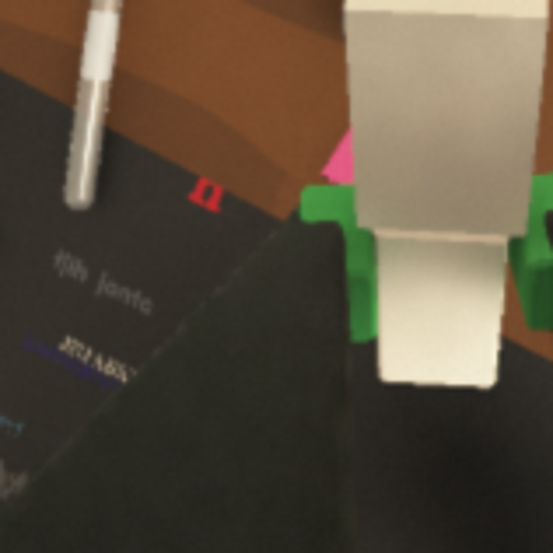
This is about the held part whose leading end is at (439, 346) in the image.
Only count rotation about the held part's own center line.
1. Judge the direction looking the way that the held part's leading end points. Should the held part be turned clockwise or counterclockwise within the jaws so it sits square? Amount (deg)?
Counterclockwise, 7.4°
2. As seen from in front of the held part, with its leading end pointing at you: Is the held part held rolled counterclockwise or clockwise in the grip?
Counterclockwise
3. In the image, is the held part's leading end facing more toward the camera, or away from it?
Away
